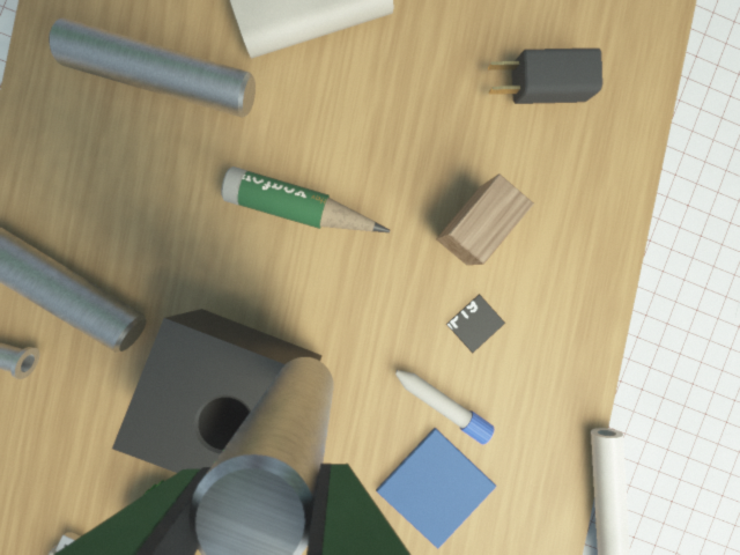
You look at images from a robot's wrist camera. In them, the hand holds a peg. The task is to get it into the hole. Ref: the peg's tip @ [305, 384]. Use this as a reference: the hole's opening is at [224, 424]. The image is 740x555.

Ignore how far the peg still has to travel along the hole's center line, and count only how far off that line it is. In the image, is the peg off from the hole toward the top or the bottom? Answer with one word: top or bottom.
top
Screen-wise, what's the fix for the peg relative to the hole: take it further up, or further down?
Take it further down on the screen.
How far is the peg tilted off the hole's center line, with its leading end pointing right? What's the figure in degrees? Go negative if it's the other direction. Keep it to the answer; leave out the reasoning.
0
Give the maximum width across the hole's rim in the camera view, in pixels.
54
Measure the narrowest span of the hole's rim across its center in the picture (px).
53
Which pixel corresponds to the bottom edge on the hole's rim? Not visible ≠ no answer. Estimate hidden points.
[224, 451]
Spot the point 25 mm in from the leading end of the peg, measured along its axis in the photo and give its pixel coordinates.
[297, 403]
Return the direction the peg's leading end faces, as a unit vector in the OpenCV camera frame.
[-0.05, -0.01, 1.00]
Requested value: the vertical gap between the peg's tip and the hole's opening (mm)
19
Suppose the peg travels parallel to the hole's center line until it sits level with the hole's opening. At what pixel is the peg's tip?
[309, 373]
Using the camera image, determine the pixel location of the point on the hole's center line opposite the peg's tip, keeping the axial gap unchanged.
[210, 441]
